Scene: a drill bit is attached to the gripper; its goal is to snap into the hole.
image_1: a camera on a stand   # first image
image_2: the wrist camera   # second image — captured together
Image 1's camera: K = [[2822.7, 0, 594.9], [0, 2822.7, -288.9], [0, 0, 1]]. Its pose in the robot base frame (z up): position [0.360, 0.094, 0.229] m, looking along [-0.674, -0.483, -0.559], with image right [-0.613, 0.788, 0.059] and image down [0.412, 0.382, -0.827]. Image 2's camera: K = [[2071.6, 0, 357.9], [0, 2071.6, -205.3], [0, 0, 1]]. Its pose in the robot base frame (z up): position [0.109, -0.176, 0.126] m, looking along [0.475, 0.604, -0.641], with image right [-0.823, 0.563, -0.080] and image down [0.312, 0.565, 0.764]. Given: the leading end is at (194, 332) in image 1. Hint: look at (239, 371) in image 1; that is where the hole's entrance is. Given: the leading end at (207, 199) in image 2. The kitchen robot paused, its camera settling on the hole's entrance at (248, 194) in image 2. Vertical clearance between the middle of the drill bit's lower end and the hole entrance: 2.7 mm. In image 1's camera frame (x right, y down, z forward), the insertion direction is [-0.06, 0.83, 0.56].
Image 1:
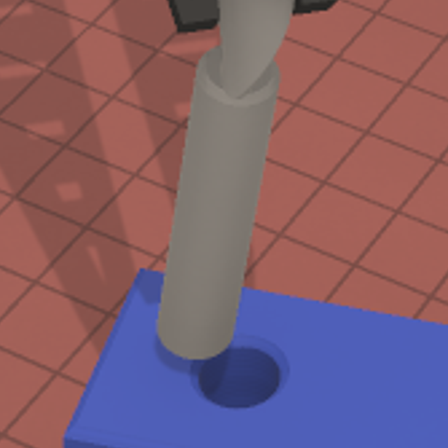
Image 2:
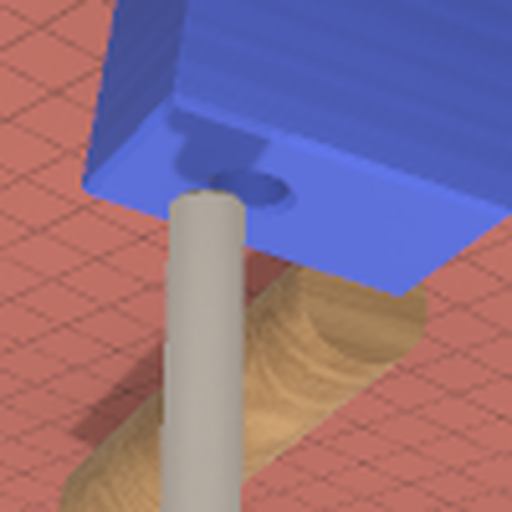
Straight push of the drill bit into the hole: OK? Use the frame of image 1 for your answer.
No. Tilt the drill bit's tail end 7 degrees to the left and 7 degrees further from the camera, pivoting on its leading end. Move the drill bit 4.1 mm to the right and 2.6 mm nearer to the camera. Then slide it straight in.
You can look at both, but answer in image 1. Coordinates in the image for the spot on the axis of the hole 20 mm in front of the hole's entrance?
(236, 217)
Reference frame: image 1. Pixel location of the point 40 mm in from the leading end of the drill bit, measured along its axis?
(243, 47)
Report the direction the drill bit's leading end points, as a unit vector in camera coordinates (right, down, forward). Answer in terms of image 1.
[-0.19, 0.75, 0.63]
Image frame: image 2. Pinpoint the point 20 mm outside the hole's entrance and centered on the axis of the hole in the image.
(224, 387)
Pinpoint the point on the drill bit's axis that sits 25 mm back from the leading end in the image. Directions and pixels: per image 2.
(201, 465)
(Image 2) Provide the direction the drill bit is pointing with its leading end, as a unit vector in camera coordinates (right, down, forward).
[-0.02, -0.85, 0.53]
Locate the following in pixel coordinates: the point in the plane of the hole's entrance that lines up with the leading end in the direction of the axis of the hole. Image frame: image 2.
(210, 174)
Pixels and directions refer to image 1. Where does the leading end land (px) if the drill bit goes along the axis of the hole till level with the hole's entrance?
(195, 352)
